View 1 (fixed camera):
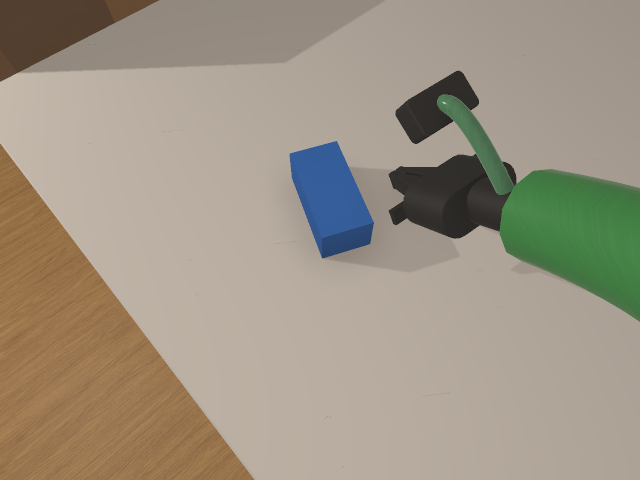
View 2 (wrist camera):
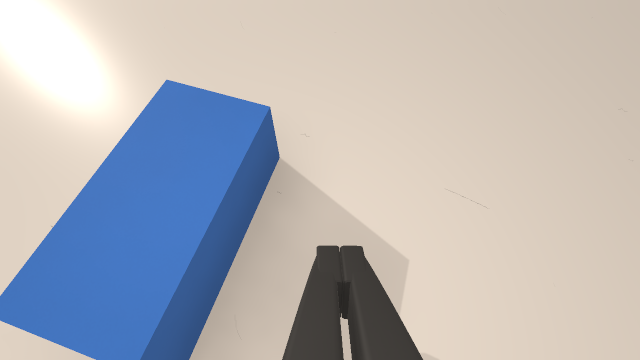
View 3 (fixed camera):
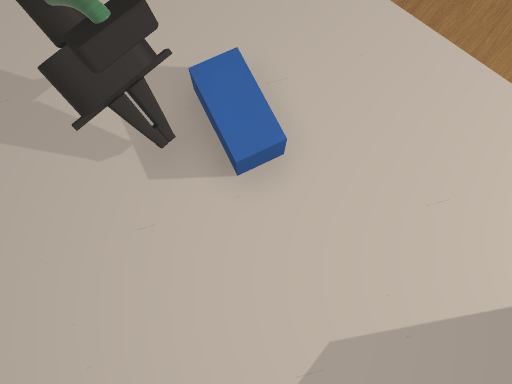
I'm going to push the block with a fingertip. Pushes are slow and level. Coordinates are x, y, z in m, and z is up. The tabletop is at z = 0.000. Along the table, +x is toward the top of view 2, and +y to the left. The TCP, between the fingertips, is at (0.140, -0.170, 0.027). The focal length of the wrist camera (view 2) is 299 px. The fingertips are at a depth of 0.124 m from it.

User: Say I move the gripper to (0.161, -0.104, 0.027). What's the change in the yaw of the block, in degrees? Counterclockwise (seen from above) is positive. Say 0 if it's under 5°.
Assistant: 0

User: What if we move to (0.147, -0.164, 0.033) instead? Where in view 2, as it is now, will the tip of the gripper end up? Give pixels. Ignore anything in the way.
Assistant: (324, 242)

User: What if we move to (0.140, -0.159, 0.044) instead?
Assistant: (311, 253)

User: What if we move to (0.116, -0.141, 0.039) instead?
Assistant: (259, 327)
